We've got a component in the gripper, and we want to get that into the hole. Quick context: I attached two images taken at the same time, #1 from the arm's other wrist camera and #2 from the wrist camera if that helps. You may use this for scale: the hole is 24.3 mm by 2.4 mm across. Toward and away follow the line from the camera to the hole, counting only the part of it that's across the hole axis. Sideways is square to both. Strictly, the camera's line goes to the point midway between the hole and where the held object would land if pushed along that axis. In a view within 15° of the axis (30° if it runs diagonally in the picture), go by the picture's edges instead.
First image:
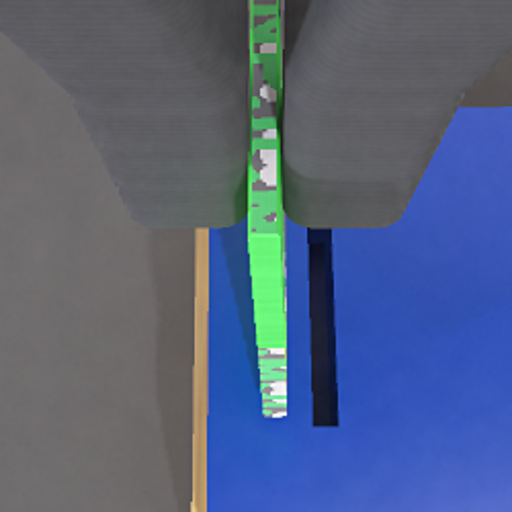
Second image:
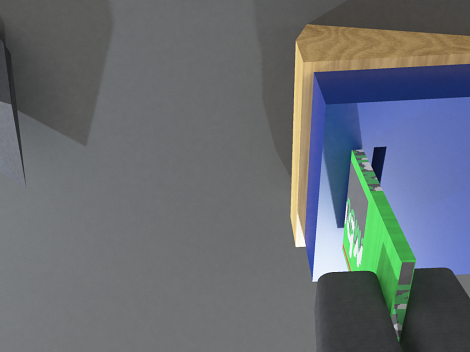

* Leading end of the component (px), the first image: [275, 298]
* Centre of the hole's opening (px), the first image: [321, 304]
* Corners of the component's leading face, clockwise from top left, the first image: [264, 193], [285, 192], [287, 417], [263, 417]
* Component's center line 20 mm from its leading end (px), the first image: [269, 183]
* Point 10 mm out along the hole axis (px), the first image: [327, 263]
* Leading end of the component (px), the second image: [351, 202]
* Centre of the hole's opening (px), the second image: [372, 196]
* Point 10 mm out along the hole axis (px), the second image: [385, 230]
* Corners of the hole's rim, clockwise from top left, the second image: [373, 147], [386, 146], [370, 239], [359, 239]
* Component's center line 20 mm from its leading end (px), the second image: [375, 268]
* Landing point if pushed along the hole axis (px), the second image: [350, 197]
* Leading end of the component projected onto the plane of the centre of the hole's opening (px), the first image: [275, 304]
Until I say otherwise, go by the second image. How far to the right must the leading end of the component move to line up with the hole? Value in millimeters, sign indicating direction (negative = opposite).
4
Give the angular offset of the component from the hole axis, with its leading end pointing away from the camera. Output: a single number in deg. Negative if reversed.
6
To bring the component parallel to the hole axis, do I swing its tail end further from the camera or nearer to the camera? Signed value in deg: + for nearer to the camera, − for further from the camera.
-6
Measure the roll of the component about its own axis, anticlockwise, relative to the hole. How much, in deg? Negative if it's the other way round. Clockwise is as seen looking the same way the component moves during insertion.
-1
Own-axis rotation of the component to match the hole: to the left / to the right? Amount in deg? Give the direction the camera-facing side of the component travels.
1° left
